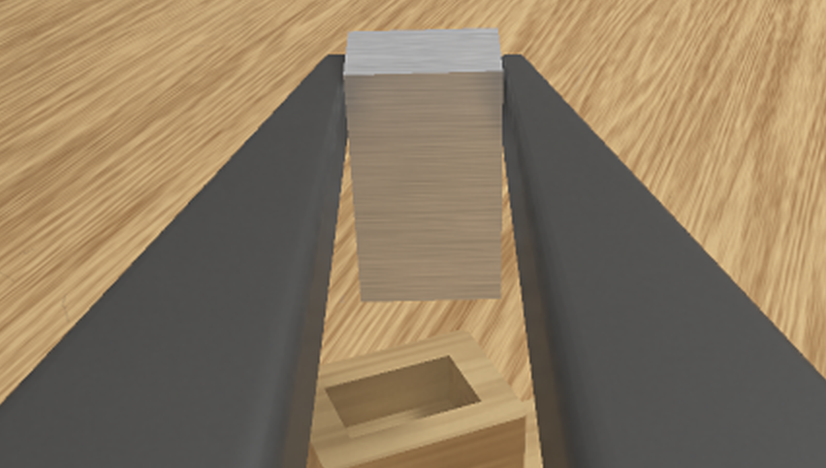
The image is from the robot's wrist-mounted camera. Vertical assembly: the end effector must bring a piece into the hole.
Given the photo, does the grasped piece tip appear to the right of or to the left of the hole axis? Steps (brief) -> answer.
Tip at (430, 274), hole at (402, 394)
Gap along the axis ≈ 18.7 mm
Pushed straight in, it lands at (430, 374)
Its miss has a component of 28.3 px to the right
Scale that way ≈ 6.39 px/mm
Offset = 28.3 / 6.39 = 4.4 mm
=> Right
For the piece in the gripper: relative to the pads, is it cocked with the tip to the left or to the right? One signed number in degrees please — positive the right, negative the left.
2
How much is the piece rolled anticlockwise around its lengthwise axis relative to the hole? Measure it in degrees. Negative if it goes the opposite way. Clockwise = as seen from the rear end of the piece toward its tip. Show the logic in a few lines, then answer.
Across its tip, its midline runs from (362, 276) to (498, 272)
Matched to the hole, that would run from (366, 293) to (492, 256)
So it's rolled about 23° clockwise
=> -23
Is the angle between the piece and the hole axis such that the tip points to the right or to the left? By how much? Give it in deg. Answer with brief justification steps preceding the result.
Tip at (430, 274)
30 mm back along its center line: (424, 106)
If it were straight, that would be at (431, 94)
The difference has a component of 6.5 px to the left
At about 7.19 px/mm, that's 6.5 / 7.19 = 0.9 mm
Its rear end leans asin(0.9 / 30) = 2° that way, so its tip points to the right
=> Right, 2°
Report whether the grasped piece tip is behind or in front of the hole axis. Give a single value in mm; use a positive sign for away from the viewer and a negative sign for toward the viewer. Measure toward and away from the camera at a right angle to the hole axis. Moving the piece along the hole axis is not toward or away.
5.0
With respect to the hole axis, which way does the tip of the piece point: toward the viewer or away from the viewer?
Away
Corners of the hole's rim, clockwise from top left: (324, 388), (449, 355), (481, 401), (350, 438)
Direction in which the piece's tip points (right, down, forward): [0.03, 0.85, 0.53]
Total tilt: 7°
